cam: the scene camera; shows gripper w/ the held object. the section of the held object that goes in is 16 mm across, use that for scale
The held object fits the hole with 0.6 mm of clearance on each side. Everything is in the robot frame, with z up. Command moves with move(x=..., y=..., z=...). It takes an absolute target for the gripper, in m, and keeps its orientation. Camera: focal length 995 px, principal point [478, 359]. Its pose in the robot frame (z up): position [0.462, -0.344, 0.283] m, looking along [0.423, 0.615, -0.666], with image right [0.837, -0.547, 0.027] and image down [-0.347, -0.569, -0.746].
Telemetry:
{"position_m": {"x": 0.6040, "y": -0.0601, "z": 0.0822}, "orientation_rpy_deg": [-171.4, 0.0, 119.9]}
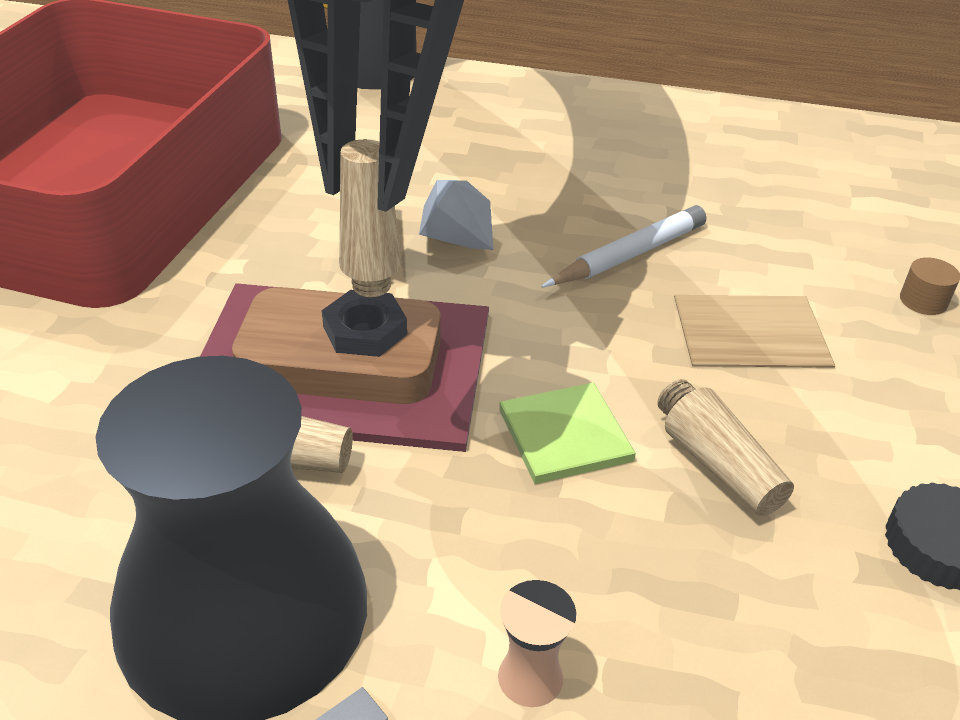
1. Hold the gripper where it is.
move(x=0.6040, y=-0.0601, z=0.0822)
